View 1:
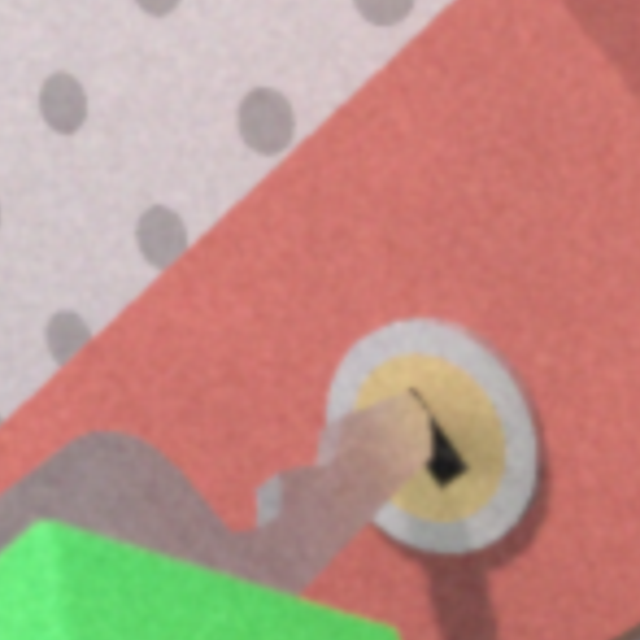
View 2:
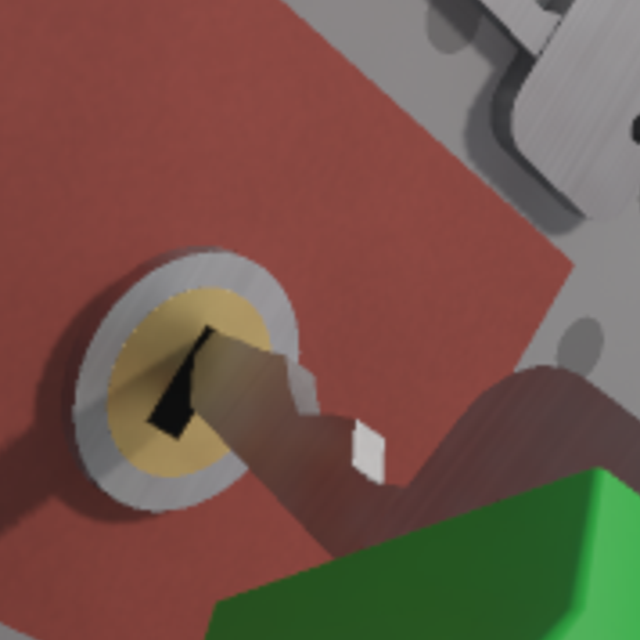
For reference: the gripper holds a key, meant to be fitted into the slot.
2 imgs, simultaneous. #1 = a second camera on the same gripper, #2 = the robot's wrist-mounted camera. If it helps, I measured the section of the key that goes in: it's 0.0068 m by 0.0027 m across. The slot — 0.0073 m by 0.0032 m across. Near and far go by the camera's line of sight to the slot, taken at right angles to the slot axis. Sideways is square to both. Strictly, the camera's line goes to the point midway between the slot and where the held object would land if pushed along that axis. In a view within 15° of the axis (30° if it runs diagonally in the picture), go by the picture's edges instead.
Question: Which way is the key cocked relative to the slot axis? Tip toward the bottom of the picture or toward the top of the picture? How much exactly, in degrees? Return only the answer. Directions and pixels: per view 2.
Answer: 10.1° up
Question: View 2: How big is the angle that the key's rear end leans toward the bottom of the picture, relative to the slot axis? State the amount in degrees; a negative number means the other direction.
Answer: 10.1
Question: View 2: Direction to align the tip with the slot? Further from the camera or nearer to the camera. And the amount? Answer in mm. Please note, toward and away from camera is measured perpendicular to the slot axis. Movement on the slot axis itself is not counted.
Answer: 0.4 mm nearer
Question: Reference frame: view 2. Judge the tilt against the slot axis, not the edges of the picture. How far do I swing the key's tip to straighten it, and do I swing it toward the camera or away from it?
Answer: 5.1°, toward the camera
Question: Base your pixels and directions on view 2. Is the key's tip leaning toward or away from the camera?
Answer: It's leaning away from the camera.
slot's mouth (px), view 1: [427, 438]
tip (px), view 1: [407, 409]
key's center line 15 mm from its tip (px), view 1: [309, 505]
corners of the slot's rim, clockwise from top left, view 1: [384, 407], [413, 385], [470, 469], [440, 490]
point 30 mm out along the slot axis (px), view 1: [182, 566]
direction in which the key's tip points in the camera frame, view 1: [0.56, -0.34, 0.75]
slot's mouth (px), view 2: [191, 382]
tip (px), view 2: [218, 353]
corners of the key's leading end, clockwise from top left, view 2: [214, 331], [241, 350], [222, 375], [194, 356]
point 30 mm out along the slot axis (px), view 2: [503, 552]
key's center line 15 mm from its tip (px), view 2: [324, 458]
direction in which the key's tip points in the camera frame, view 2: [-0.54, -0.32, 0.78]
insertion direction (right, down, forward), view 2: [-0.68, -0.21, 0.70]
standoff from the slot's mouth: 0.4 mm
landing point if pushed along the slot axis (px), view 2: [214, 351]
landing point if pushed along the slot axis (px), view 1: [410, 408]
